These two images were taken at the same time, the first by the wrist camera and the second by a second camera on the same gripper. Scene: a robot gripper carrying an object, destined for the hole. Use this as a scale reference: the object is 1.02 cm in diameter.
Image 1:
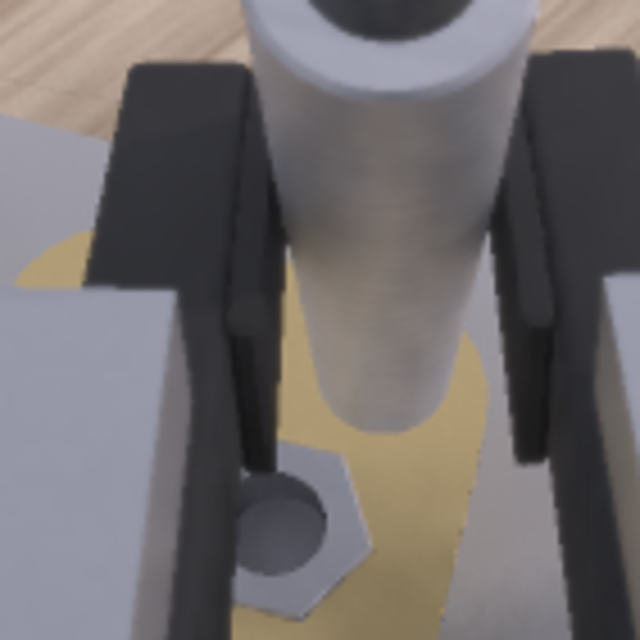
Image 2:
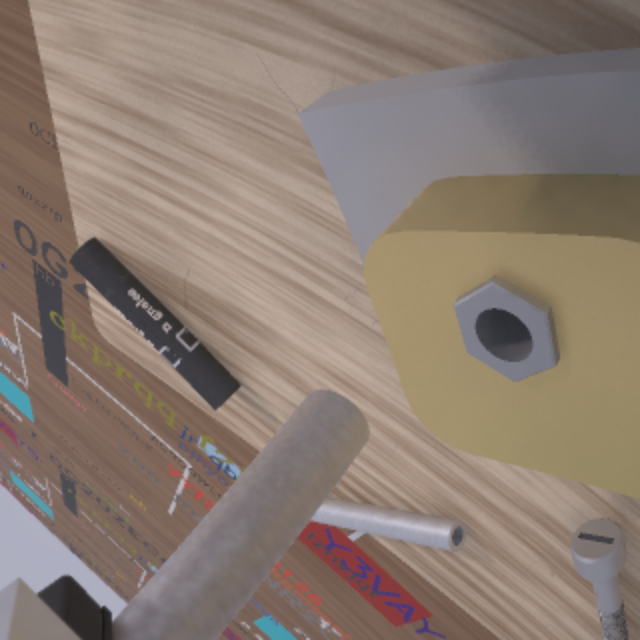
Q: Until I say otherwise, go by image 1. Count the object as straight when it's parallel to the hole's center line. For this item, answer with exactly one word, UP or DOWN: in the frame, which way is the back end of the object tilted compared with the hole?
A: DOWN
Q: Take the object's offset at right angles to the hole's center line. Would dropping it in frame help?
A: Yes
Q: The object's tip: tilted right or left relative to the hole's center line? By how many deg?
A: 1° left
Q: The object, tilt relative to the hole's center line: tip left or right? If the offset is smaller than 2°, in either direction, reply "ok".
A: ok
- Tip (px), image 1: (383, 369)
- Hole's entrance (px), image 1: (270, 523)
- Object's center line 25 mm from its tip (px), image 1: (385, 294)
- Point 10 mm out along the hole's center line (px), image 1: (261, 503)
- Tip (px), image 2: (336, 419)
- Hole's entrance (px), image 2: (503, 335)
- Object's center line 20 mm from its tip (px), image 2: (252, 526)
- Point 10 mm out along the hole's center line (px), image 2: (478, 374)
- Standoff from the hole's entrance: 33.1 mm
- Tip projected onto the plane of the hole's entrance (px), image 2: (445, 283)
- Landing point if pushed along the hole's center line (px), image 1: (388, 462)
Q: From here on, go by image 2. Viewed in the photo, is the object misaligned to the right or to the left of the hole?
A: Left
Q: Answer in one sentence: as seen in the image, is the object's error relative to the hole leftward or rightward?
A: Its error is leftward.
